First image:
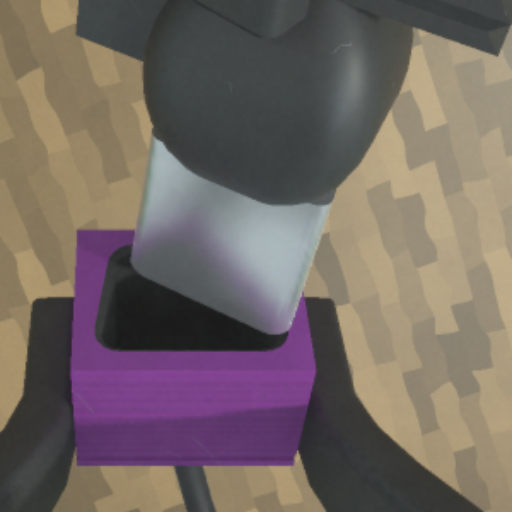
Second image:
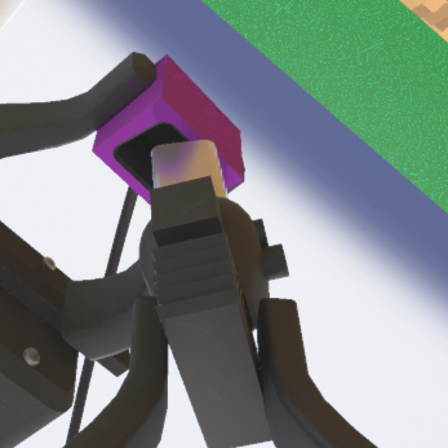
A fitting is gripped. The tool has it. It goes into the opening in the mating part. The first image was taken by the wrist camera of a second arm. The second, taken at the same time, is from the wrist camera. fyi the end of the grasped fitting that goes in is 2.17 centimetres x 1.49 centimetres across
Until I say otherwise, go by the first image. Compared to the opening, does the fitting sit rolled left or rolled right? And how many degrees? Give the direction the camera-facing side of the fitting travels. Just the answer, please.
Left, 28°
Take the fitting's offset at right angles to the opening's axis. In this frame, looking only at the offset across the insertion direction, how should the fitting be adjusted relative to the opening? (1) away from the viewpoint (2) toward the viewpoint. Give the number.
2
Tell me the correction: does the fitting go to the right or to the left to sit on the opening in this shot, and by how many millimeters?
To the left, 4.3 millimeters
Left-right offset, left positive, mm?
-4.3 mm
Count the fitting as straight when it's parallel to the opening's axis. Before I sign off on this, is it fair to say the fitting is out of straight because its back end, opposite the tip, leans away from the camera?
Yes
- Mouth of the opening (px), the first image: (189, 295)
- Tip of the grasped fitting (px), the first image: (224, 268)
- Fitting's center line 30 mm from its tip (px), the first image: (272, 82)
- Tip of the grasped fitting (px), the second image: (190, 174)
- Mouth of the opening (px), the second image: (167, 165)
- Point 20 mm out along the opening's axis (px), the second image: (162, 216)
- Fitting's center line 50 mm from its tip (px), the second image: (214, 335)
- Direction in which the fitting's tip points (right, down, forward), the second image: [-0.04, -0.59, 0.81]
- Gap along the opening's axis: 1.4 mm
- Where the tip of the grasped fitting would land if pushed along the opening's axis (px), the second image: (190, 171)
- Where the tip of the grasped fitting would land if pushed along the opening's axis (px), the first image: (224, 275)
